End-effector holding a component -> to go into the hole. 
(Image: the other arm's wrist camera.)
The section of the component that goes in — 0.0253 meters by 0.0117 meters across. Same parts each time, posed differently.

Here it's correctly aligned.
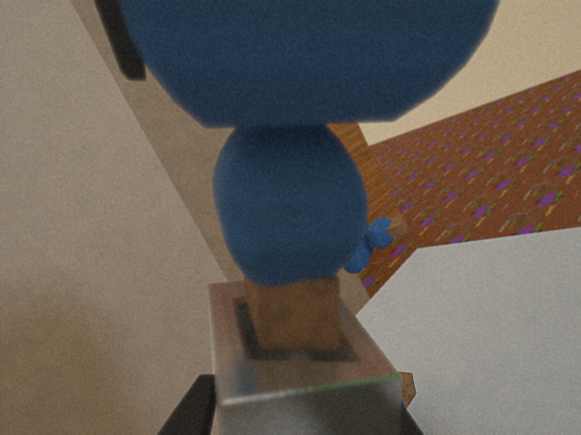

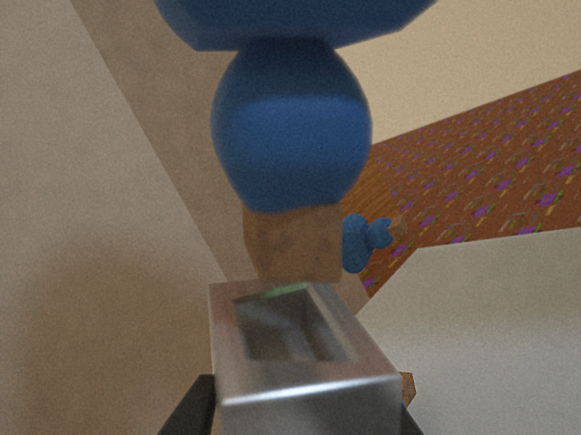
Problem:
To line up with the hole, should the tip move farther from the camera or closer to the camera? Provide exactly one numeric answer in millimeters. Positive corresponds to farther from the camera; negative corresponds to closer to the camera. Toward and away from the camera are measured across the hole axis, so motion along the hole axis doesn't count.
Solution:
0.0
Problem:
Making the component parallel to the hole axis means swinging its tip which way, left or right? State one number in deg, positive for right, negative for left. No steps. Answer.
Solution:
0
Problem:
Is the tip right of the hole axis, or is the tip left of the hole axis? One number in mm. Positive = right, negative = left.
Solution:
0.2
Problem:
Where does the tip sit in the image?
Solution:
(284, 259)
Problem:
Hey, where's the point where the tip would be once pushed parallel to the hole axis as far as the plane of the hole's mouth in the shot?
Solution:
(286, 319)

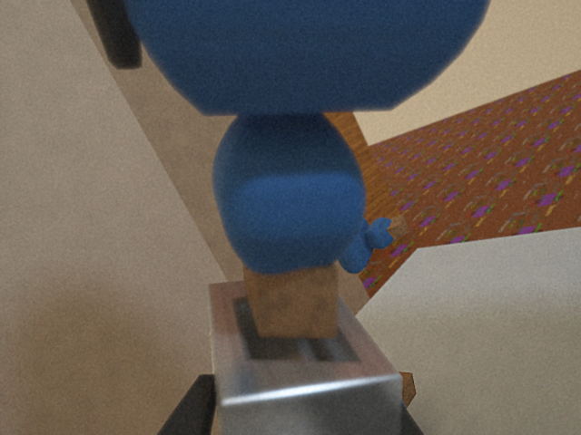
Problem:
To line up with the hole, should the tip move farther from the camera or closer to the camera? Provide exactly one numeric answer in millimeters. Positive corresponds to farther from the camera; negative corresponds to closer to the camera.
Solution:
-1.3
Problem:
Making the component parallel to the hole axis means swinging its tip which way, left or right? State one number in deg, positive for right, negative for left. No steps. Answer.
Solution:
0
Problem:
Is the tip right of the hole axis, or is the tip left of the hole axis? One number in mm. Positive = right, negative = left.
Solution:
-0.2
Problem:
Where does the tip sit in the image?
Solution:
(283, 309)
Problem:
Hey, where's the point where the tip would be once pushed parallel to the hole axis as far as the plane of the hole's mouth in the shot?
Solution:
(283, 316)

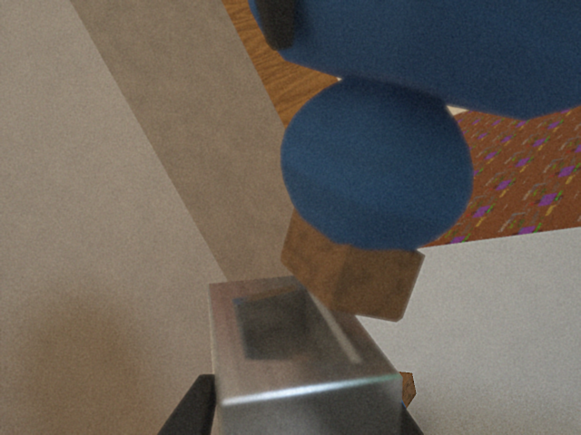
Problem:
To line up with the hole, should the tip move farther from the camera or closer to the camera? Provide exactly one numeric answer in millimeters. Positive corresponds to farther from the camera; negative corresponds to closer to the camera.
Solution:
-1.3
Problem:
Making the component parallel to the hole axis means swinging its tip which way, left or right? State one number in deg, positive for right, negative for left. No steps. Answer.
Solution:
17
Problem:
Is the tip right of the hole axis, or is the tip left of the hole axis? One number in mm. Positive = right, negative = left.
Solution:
7.8
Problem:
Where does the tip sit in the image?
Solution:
(329, 285)
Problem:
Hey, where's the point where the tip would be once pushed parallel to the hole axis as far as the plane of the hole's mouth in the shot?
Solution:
(329, 316)

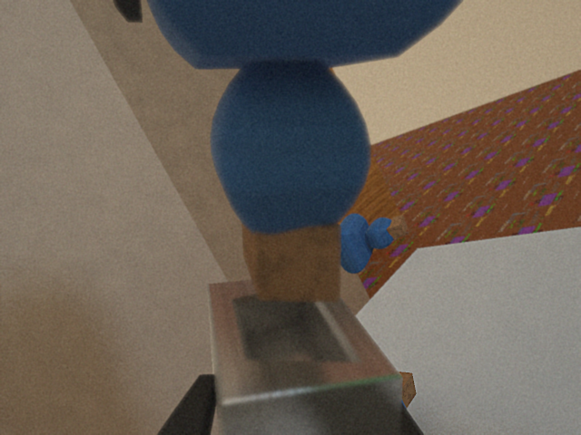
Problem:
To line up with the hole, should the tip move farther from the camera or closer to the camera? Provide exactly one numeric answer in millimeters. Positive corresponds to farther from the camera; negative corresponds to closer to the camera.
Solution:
0.0
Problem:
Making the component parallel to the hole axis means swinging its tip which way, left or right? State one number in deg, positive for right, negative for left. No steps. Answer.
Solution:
0
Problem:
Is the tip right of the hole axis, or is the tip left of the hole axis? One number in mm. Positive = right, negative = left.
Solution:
0.0
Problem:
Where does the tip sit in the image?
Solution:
(284, 276)
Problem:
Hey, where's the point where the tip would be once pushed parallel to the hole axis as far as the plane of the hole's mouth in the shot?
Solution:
(285, 319)

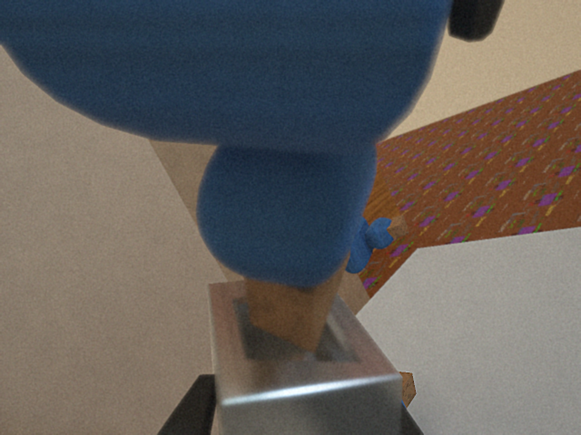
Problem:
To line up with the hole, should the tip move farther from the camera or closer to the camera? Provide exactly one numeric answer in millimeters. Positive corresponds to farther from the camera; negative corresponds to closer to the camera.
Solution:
-0.6
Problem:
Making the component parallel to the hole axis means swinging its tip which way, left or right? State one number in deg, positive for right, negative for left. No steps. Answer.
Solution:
-2
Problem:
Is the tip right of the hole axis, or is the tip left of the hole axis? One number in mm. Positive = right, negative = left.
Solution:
3.0
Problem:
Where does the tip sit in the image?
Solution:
(301, 296)
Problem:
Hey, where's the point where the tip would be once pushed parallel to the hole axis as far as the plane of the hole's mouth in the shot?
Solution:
(302, 318)

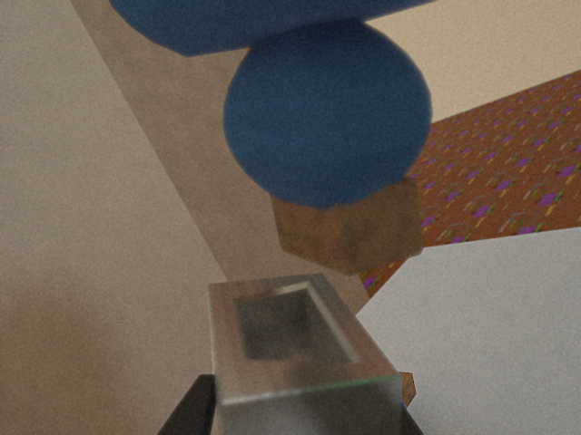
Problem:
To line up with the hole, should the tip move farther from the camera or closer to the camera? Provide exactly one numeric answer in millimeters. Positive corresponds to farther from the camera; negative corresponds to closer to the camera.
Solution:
1.1
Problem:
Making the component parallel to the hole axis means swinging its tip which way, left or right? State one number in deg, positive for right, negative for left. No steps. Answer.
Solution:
-9
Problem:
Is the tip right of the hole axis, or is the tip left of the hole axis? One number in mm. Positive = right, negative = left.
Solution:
9.5
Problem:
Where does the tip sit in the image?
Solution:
(340, 250)
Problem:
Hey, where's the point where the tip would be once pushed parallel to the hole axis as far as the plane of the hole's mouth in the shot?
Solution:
(339, 323)
